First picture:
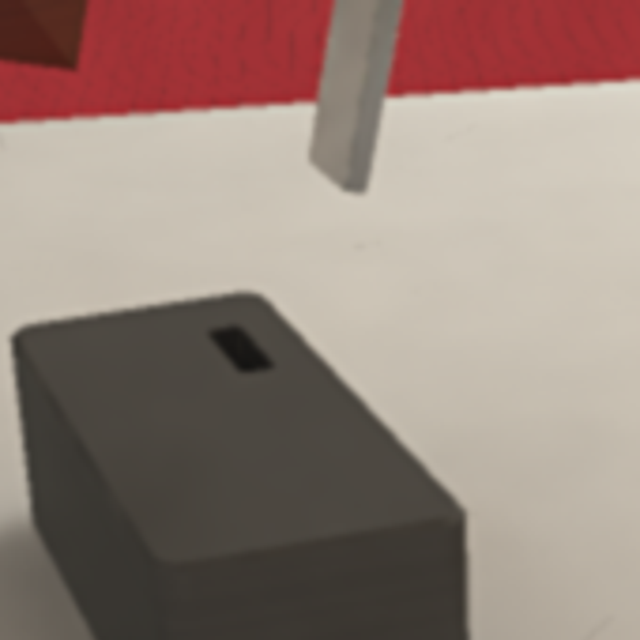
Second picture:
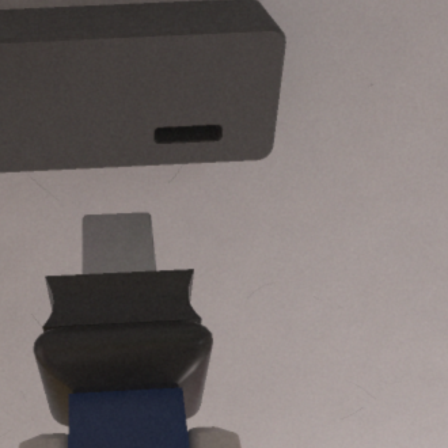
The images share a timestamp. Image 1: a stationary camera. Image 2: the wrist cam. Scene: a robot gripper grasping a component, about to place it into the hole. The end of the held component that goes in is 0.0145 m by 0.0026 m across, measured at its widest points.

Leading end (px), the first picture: (336,177)
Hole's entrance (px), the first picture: (240,348)
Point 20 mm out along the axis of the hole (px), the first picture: (227,171)
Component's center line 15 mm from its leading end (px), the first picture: (363,27)
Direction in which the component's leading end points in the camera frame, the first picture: [-0.16, 0.88, 0.45]
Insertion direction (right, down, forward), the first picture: [0.07, 0.85, 0.52]
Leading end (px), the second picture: (116,217)
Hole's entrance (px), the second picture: (188,134)
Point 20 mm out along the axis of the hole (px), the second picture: (198,176)
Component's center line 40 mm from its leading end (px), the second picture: (125,393)
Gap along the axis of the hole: 22.6 mm
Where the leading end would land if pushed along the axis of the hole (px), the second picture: (115,165)
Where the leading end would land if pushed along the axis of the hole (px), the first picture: (347,387)

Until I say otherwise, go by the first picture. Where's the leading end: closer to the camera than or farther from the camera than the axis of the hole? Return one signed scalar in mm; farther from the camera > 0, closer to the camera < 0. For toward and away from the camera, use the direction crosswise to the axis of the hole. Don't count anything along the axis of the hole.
-15.0

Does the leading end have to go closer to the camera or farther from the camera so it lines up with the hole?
Farther

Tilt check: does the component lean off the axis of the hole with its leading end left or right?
Left

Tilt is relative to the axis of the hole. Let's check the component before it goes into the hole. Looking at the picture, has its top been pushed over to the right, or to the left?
Right

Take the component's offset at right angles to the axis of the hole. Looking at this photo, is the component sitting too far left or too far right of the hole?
It's sitting too far right.

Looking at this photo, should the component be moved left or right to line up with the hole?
It should be moved left.

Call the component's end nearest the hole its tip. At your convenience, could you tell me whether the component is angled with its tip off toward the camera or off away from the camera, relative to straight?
Toward
